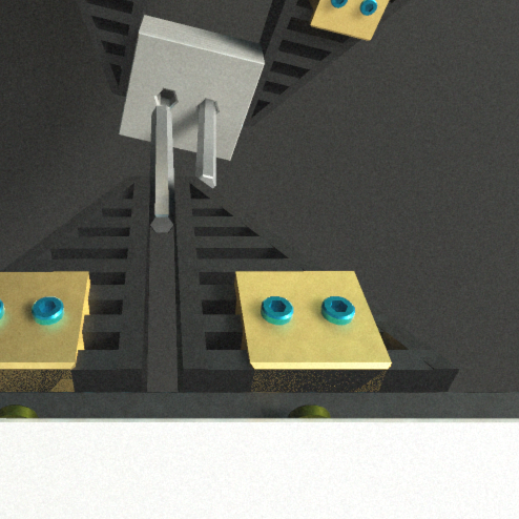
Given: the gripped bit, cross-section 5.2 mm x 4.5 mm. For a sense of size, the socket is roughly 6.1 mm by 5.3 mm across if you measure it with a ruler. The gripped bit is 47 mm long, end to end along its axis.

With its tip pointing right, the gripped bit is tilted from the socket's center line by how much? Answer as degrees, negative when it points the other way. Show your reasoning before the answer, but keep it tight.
Tip at (161, 113)
30 mm back along its center line: (161, 176)
If it were straight, that would be at (150, 175)
The difference has a component of 11.1 px right
At about 4.62 px/mm, that's 11.1 / 4.62 = 2.4 mm
Its tail end leans asin(2.4 / 30) = 5° that way, so its tip points left
Answer: -5

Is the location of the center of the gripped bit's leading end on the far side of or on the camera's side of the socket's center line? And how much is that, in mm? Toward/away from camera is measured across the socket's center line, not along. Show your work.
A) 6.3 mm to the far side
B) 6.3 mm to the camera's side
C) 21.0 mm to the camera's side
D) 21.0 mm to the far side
Tip at (161, 113), socket at (166, 99)
Gap along the axis ≈ 21.9 mm
Pushed straight in, it lands at (167, 79)
Its miss has a component of 19.8 px towards the camera
Scale that way ≈ 3.16 px/mm
Offset = 19.8 / 3.16 = 6.3 mm
Answer: B

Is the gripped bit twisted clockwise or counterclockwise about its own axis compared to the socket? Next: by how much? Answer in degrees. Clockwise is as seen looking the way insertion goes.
Counterclockwise, 13°

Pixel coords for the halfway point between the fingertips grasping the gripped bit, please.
(161, 194)

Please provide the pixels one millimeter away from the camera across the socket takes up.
3.1

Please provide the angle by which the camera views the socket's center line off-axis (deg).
25°

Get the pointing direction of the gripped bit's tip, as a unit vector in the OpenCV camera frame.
[0.01, -0.61, 0.80]
